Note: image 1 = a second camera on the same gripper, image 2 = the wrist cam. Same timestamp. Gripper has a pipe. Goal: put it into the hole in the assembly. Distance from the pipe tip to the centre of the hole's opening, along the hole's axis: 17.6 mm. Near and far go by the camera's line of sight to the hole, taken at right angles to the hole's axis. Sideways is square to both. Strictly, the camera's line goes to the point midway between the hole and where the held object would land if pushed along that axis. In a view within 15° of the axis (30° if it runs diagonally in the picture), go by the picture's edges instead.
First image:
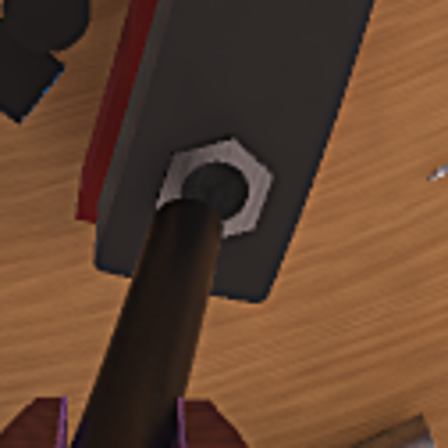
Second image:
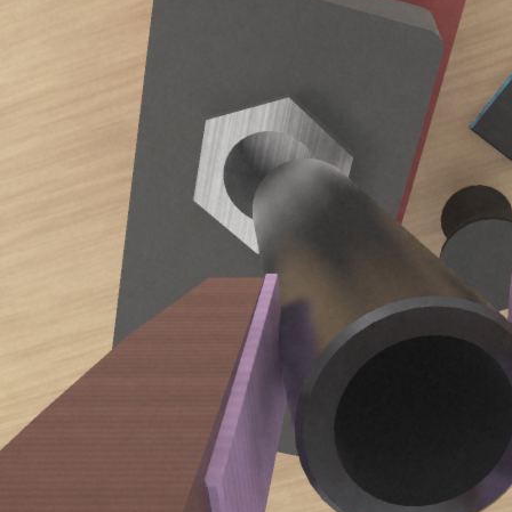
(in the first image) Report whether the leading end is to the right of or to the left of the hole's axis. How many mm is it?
Left, 8.0 mm

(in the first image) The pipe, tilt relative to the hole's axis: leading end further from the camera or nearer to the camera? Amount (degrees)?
Nearer, 7 degrees

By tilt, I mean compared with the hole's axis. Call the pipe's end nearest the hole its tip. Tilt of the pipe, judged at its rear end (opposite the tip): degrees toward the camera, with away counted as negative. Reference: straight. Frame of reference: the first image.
-7°

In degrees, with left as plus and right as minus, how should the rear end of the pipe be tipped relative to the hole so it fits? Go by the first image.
-14°
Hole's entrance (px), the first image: x=214, y=193
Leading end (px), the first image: x=187, y=226
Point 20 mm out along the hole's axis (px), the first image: x=222, y=230
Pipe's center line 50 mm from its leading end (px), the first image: x=142, y=380
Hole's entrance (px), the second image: x=272, y=179
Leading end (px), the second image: x=306, y=211
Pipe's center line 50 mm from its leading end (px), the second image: x=357, y=300
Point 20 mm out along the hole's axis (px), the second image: x=254, y=218
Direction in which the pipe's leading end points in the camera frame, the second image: [-0.22, -0.27, 0.94]
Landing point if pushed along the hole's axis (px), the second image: x=316, y=178
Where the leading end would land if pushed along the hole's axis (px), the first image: x=183, y=194
